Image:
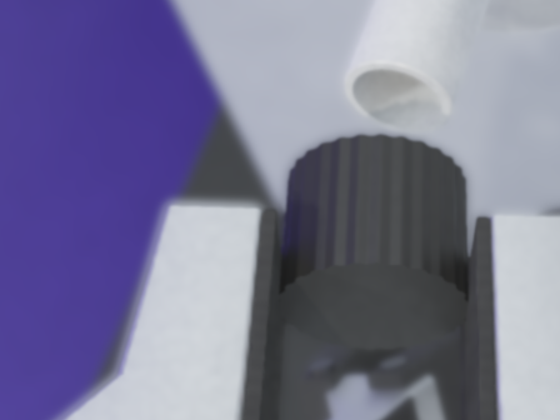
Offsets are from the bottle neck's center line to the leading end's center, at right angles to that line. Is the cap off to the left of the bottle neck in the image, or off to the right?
It's off to the right.

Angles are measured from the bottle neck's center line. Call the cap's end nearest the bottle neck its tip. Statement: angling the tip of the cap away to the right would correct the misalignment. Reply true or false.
true

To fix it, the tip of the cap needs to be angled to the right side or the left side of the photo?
It needs to be angled to the right side.

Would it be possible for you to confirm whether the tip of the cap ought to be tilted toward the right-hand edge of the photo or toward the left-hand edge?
It ought to be tilted toward the right-hand edge.

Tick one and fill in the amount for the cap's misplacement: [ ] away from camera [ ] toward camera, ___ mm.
Toward camera, 2.3 mm

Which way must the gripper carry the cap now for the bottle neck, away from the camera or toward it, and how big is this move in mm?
Away from the camera, 2.3 mm.
